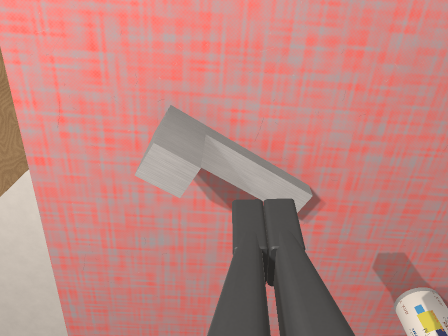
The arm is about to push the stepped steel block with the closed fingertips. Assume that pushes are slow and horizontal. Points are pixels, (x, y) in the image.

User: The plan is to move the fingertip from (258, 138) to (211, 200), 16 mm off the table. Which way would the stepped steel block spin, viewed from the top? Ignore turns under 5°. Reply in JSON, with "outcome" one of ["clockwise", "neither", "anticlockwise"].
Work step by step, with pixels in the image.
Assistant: In the image, it goes mostly down.
The center of mass is at (211, 159). Projected to the push's height, it's at (211, 154).
The push's line passes right of the center of mass.
Pushing down, right of the center of mass, turns it clockwise.
Answer: {"outcome": "clockwise"}
